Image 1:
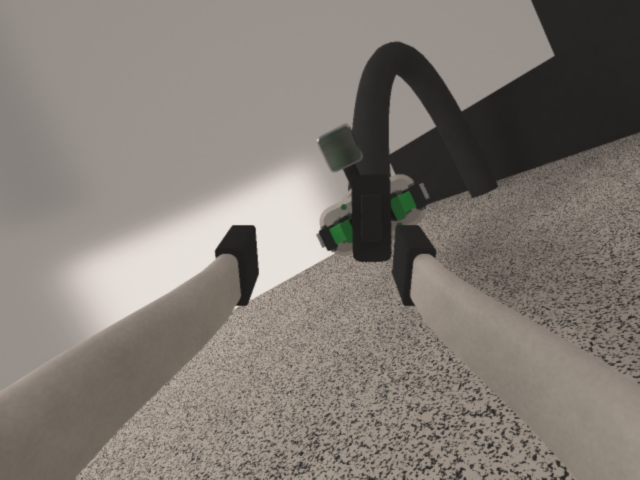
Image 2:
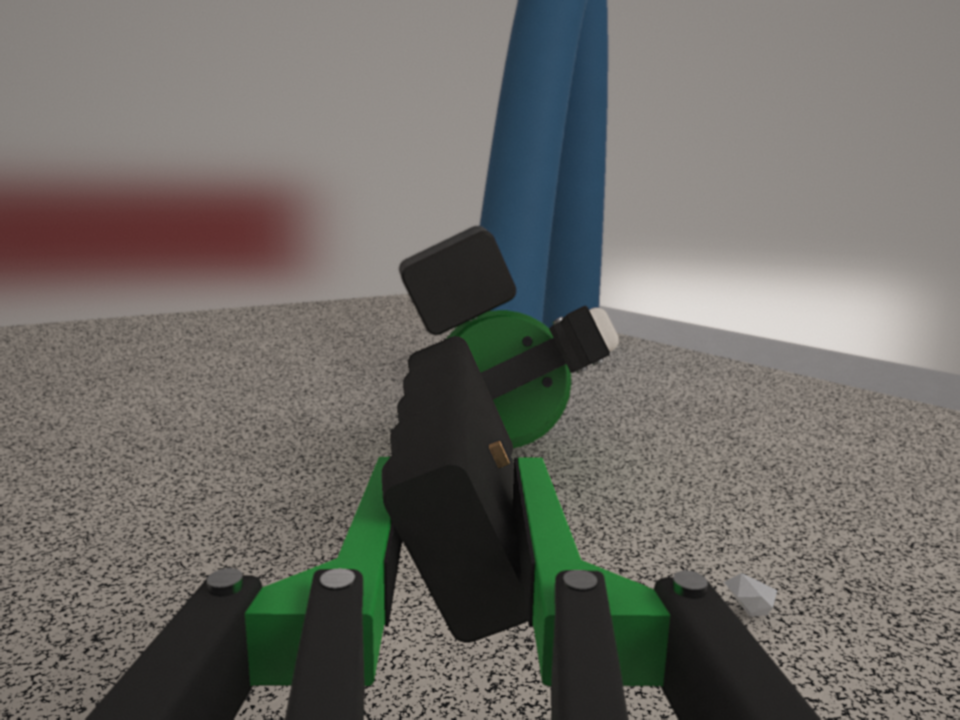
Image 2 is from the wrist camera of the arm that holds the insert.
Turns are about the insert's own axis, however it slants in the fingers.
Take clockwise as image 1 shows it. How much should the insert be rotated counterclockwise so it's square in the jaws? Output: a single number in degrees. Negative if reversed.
24

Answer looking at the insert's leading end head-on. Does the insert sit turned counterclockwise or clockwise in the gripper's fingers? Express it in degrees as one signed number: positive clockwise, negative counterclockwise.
24

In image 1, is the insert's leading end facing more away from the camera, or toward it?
Toward
